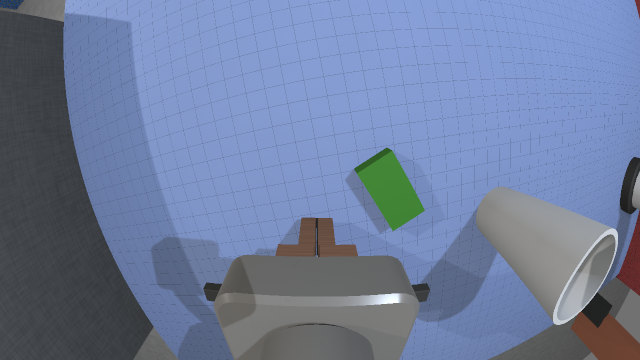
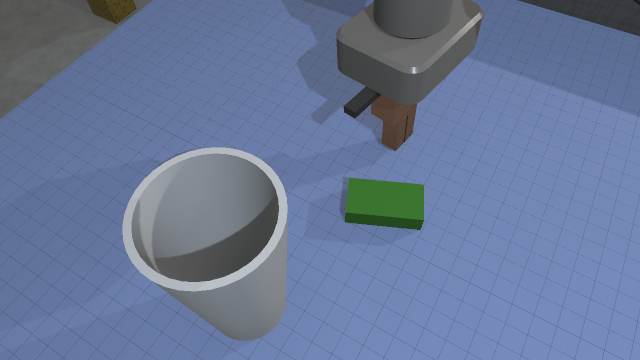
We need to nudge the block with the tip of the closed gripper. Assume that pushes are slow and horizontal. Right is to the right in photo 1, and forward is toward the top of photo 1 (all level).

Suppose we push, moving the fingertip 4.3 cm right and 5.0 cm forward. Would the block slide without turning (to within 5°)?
No
